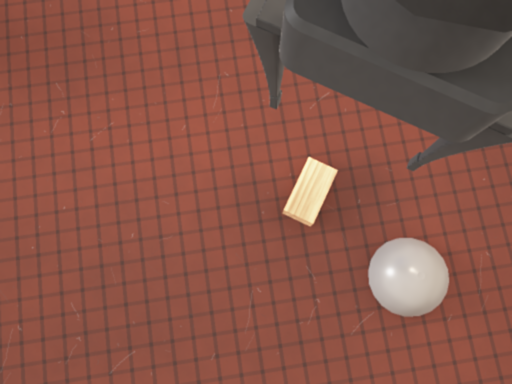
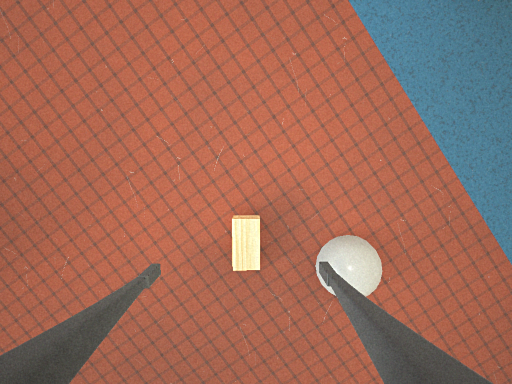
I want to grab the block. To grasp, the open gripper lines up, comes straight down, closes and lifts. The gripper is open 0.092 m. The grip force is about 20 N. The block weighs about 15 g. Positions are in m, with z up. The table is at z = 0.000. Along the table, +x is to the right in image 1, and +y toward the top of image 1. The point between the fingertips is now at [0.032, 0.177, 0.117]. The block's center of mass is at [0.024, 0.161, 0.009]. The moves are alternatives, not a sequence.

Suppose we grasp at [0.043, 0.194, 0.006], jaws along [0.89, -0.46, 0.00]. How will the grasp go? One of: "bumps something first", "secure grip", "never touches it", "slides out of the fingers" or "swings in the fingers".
never touches it

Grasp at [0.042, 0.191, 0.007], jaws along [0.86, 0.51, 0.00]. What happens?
A finger catches its edge, and pushes it aside.

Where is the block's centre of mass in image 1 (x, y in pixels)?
[309, 192]

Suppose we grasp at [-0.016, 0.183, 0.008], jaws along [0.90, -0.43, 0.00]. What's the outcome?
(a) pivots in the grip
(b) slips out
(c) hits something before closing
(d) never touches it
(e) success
c

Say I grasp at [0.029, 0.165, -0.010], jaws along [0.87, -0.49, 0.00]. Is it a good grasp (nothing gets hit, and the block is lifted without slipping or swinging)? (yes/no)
no

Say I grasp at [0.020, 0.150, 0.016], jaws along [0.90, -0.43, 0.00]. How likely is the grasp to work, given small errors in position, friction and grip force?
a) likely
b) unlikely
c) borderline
c
